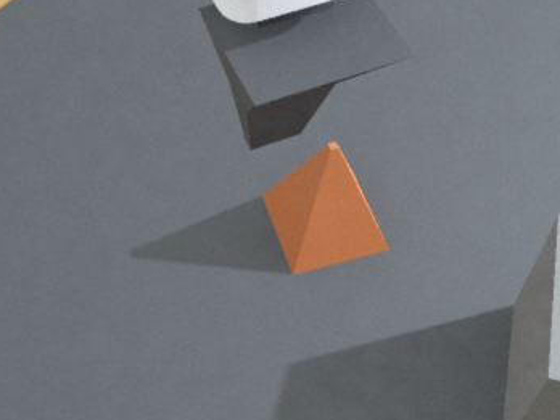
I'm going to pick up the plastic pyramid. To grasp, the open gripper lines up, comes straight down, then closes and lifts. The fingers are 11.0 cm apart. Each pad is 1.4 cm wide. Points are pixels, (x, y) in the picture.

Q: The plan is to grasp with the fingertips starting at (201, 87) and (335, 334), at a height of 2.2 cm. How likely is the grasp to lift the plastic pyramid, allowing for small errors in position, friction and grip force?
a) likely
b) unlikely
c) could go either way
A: b
